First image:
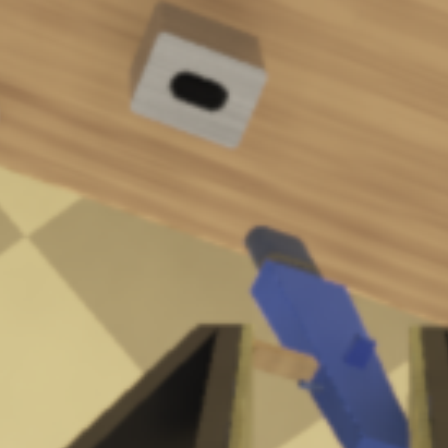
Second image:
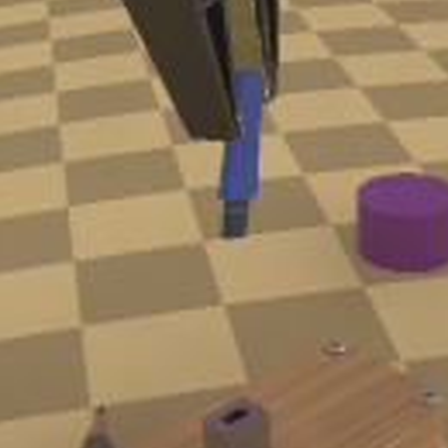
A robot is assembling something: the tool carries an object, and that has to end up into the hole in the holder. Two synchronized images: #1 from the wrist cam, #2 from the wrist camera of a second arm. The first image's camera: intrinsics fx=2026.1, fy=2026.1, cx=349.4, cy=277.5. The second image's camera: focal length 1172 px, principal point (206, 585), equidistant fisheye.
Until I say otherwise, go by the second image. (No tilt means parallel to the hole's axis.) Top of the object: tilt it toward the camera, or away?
Toward
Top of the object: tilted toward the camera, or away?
Away
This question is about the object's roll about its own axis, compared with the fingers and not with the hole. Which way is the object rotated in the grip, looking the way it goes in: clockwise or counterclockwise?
clockwise
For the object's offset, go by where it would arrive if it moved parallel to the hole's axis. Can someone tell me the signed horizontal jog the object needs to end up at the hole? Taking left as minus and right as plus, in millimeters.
-2.6 mm
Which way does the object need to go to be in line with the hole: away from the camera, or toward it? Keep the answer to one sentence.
It needs to go toward the camera.
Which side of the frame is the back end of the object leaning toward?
Right
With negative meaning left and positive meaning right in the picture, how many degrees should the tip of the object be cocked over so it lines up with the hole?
9°
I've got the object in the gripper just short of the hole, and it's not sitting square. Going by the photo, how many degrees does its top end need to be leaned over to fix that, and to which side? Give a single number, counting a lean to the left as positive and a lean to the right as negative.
9°
